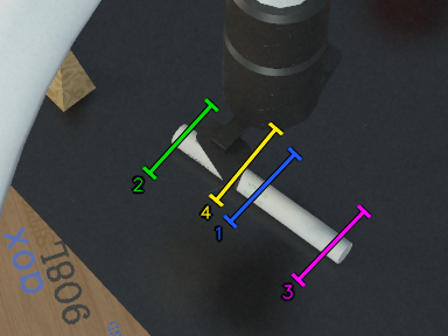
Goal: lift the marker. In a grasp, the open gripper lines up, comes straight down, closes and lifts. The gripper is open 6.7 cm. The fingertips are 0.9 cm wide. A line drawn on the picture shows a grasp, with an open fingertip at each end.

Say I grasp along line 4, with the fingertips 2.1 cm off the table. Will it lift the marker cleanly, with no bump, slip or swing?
No
